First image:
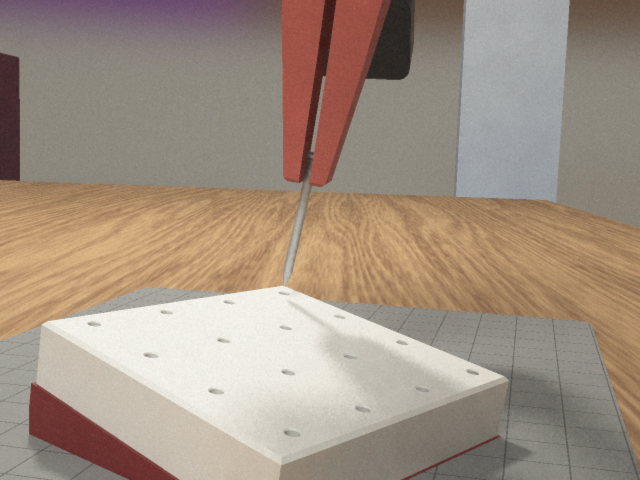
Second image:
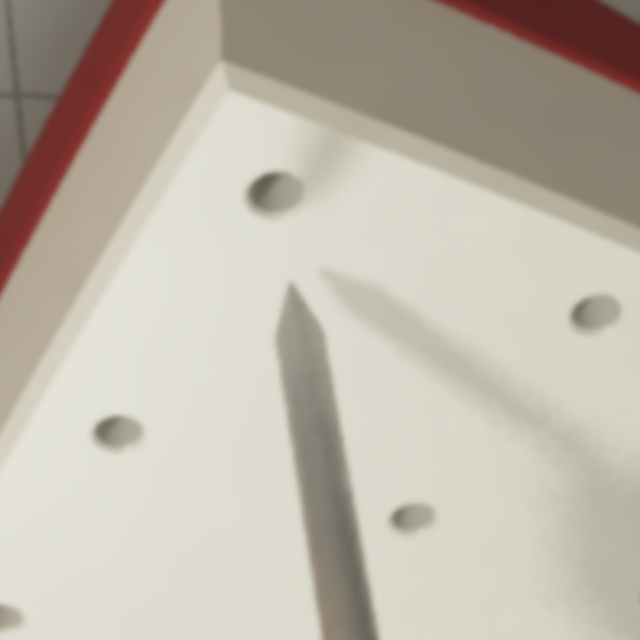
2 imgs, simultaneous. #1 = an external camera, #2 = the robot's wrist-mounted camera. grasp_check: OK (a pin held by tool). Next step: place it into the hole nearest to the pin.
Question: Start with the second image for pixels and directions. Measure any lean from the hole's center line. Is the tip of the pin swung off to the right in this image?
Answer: No.

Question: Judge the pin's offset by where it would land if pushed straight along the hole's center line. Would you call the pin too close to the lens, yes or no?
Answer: No

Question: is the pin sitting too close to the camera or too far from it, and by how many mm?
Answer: too far from the camera, 4.4 mm

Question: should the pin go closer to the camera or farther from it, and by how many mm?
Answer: closer to the camera, 4.4 mm
